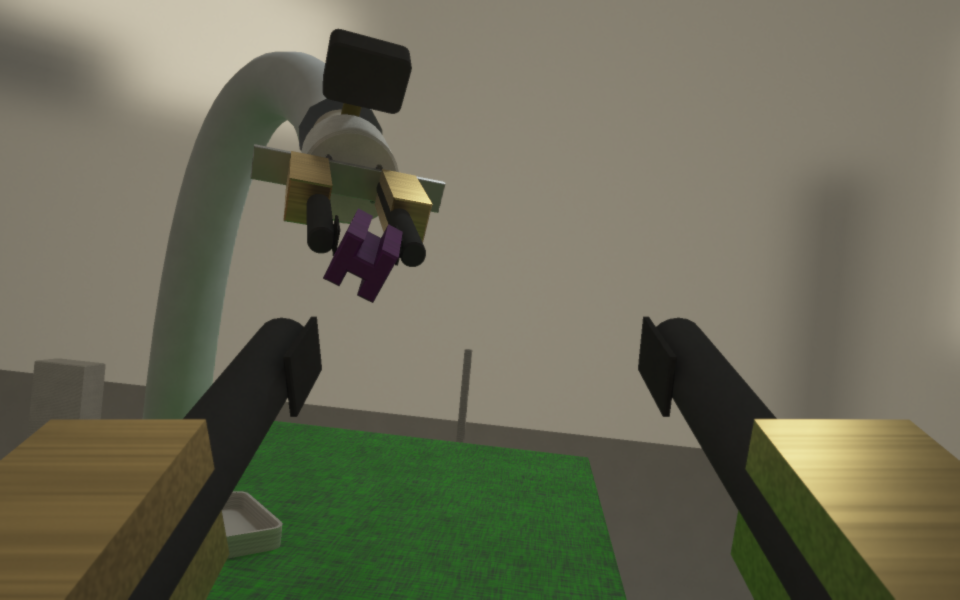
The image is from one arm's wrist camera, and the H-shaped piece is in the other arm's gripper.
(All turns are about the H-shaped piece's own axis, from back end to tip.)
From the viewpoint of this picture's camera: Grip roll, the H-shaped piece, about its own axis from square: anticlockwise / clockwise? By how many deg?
16° clockwise
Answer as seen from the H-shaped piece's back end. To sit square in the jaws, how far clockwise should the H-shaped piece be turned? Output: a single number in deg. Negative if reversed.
16
